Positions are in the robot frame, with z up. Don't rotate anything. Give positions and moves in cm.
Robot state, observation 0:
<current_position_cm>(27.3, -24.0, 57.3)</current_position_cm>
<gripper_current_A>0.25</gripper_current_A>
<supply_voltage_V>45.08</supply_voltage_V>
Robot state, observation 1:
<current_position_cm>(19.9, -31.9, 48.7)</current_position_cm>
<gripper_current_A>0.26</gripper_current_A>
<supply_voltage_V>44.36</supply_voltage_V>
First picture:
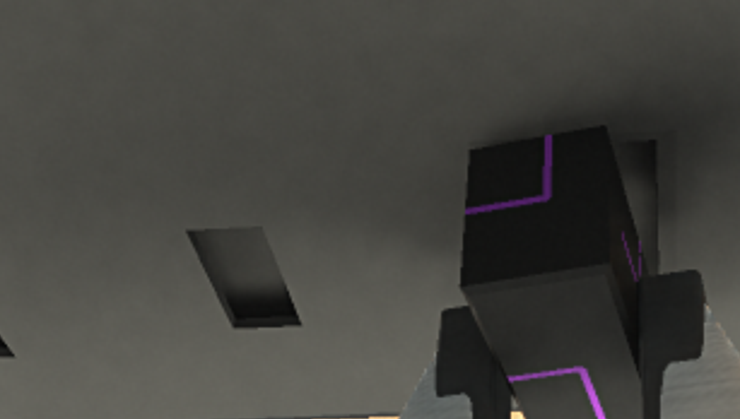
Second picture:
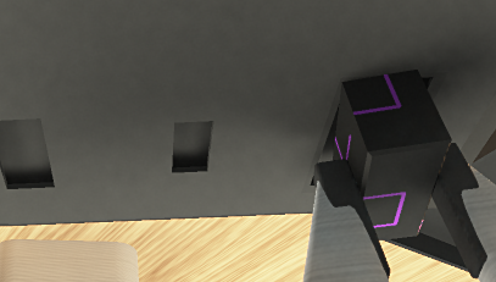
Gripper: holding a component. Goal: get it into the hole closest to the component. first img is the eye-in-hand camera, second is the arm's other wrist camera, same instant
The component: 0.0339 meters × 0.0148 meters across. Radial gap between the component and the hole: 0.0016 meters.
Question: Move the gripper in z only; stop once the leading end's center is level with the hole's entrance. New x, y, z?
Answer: (19.9, -31.9, 48.7)
